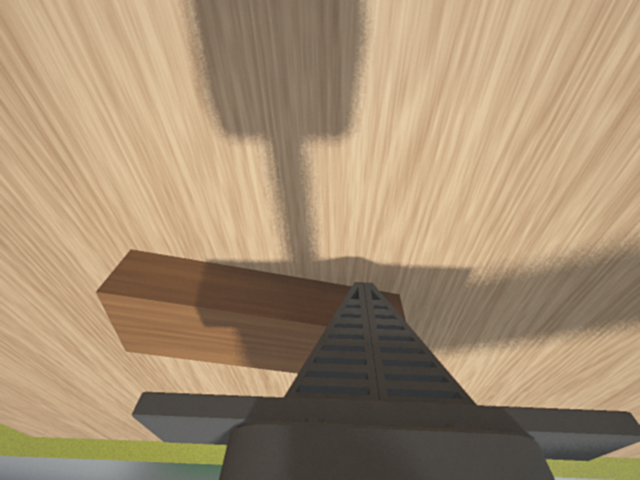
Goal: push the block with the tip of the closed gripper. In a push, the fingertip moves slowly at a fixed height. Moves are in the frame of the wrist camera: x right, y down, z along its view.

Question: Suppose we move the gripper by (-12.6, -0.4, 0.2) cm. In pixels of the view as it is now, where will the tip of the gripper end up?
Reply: (59, 278)

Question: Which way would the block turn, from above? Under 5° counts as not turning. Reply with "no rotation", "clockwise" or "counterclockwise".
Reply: no rotation
